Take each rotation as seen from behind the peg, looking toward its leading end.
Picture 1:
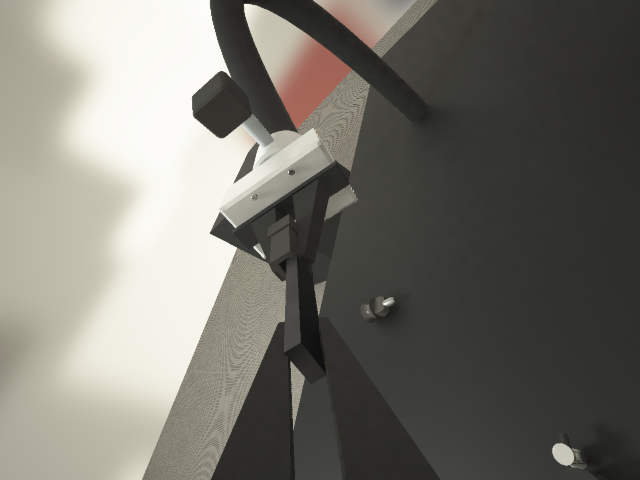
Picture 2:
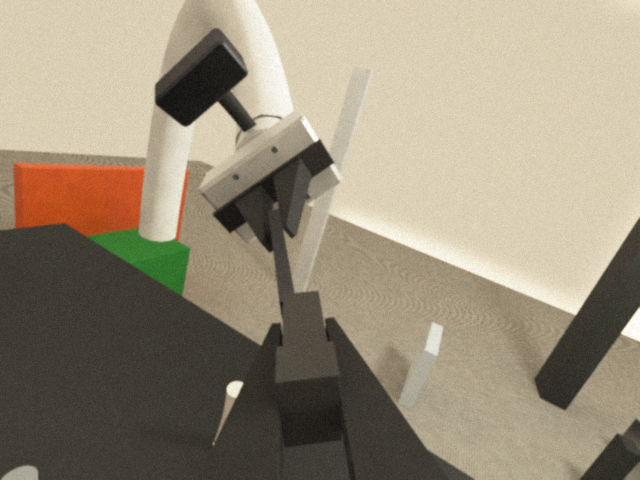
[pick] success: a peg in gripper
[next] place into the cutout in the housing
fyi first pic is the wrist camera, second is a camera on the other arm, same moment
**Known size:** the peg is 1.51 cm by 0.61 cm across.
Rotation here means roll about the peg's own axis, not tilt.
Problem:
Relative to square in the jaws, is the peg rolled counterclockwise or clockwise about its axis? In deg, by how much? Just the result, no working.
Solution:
28 degrees counterclockwise
